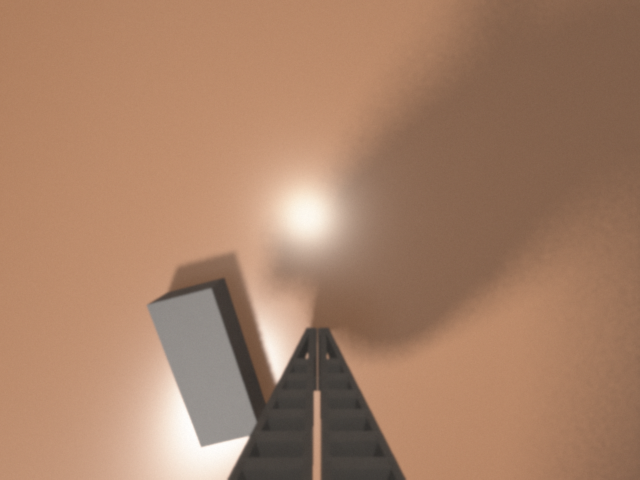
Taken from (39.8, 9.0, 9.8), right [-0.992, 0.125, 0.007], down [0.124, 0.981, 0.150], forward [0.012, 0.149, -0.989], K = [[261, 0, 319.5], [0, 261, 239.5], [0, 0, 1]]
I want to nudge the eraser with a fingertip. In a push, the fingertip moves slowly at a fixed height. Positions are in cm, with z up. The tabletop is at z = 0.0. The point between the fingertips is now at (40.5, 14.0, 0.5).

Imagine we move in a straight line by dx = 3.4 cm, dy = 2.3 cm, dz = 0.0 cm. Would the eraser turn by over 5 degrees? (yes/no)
yes

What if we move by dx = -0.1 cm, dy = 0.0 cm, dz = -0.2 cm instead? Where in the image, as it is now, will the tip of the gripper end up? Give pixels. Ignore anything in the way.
(319, 331)

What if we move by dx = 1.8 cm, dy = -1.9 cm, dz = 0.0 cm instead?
(262, 293)
